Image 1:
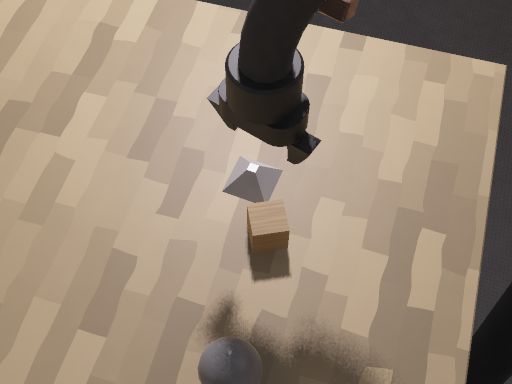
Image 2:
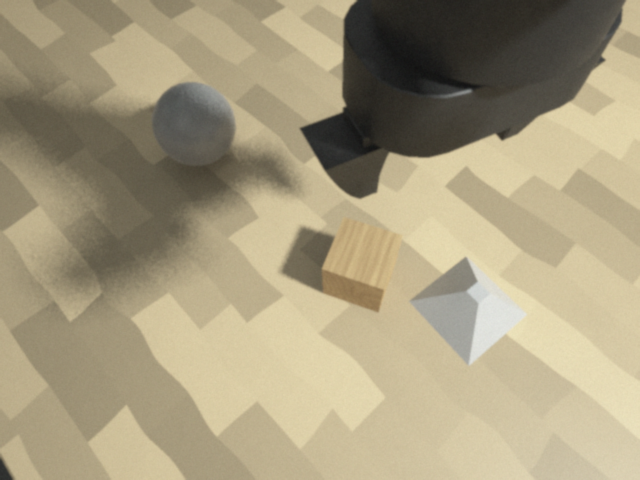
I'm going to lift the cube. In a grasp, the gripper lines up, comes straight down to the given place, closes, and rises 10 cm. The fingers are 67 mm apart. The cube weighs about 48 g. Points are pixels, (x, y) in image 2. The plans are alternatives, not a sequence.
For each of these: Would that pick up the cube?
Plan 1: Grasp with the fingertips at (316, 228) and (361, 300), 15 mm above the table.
No.
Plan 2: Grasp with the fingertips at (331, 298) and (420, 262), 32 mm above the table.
No.
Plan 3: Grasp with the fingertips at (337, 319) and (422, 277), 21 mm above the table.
No.
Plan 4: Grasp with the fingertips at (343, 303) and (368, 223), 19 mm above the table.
Yes.
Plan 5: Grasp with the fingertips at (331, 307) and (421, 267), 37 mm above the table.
No.
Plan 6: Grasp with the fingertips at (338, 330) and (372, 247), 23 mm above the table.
No.
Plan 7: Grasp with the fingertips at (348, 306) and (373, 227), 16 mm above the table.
Yes.
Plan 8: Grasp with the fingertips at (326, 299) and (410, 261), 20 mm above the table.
No.
